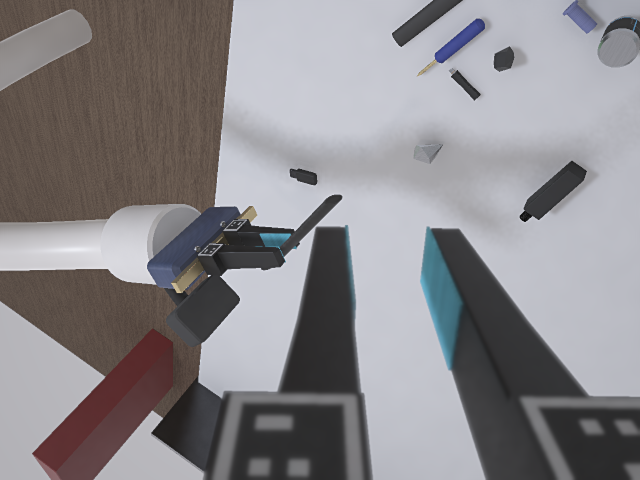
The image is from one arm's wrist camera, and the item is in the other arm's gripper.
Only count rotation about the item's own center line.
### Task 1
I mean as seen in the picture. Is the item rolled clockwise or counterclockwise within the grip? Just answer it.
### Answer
clockwise

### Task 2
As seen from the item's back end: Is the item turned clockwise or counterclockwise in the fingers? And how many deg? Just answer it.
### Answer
counterclockwise, 20 degrees

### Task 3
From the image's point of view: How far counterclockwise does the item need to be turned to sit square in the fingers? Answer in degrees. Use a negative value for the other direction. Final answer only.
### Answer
20

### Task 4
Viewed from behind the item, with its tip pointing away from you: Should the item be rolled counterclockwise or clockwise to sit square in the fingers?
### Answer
clockwise
